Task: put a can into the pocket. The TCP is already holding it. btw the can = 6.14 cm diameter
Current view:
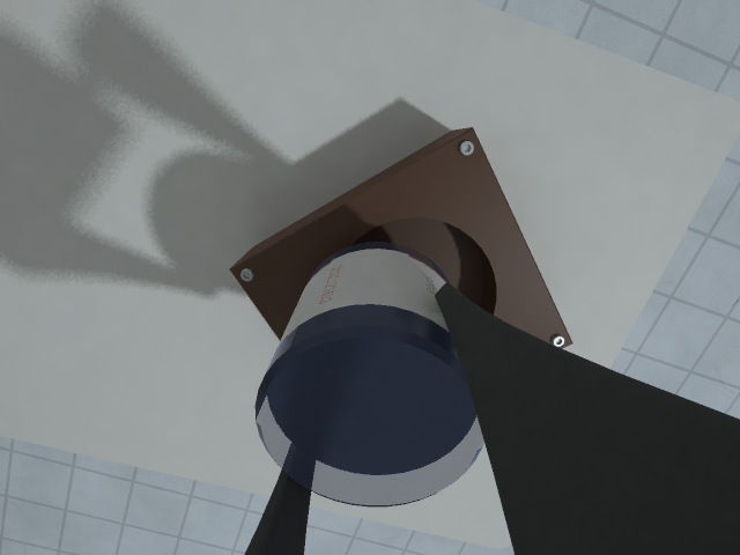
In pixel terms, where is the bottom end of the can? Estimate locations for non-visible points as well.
(378, 312)

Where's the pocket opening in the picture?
(413, 300)

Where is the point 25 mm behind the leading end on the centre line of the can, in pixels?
(375, 348)

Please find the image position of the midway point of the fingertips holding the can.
(372, 373)

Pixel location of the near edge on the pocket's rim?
(397, 219)

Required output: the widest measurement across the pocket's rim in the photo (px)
167 px

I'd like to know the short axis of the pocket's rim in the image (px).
155 px

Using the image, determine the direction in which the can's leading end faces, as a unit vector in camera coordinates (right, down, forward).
[0.06, -0.41, 0.91]

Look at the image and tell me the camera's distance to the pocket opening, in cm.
17.4 cm

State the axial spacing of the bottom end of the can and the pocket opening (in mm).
7.9 mm

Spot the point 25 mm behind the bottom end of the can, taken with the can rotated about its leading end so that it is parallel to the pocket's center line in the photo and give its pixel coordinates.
(381, 341)

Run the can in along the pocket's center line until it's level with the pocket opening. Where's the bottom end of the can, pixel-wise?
(377, 305)

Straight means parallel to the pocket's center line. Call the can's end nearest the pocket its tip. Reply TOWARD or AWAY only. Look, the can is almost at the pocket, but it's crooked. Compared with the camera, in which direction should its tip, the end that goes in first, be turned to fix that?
AWAY

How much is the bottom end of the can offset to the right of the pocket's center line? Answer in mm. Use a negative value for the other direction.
-14.8

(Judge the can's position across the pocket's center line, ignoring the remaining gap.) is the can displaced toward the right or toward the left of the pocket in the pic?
toward the left

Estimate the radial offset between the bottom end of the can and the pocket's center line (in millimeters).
14.9 mm
